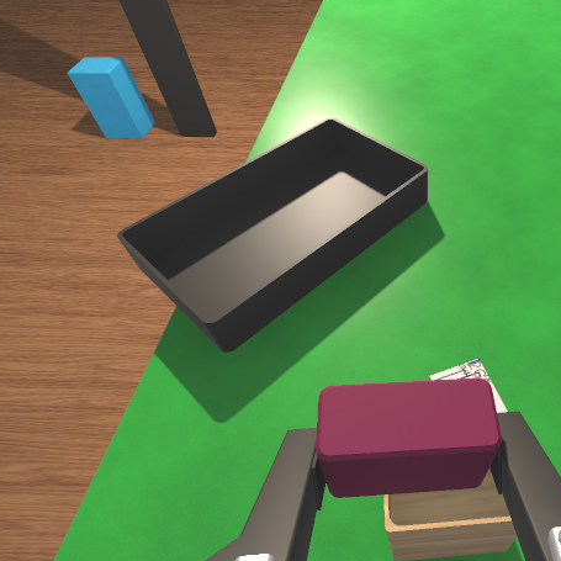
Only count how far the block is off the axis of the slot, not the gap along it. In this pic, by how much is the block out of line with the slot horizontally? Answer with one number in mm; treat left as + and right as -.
+15 mm

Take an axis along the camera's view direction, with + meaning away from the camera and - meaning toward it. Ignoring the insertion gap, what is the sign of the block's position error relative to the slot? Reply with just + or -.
-

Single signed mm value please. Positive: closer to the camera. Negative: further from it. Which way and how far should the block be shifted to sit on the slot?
-2

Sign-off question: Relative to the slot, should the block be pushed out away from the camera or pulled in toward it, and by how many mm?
Out away from the camera, 2 mm

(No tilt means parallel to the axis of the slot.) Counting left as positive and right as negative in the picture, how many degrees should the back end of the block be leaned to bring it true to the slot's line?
3°
